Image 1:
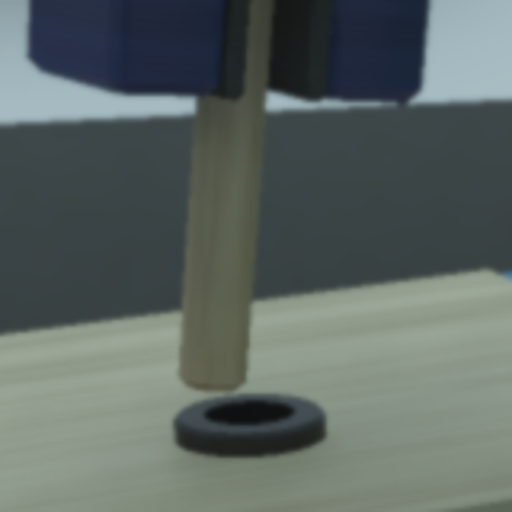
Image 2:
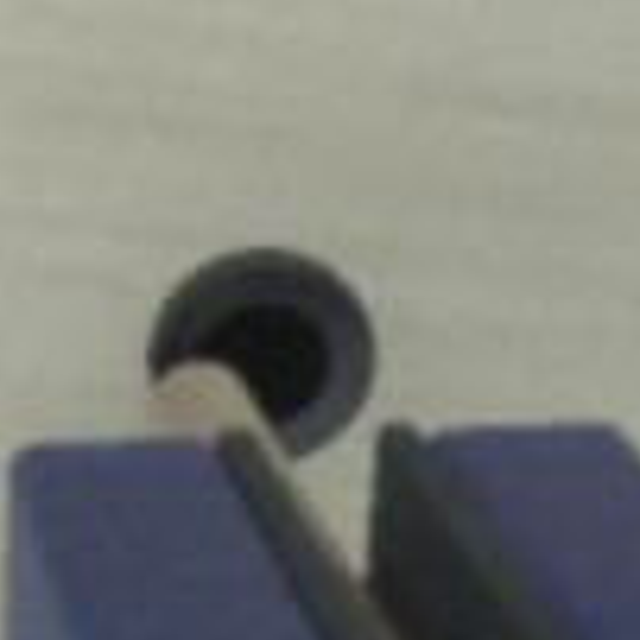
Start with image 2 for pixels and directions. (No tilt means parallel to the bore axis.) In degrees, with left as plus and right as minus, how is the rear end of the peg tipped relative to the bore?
-7°
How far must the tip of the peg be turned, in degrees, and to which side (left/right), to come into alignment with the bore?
7 degrees, right
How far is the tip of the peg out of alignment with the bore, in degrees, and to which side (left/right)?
7 degrees, left
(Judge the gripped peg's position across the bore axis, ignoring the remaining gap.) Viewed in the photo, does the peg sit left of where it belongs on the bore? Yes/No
Yes
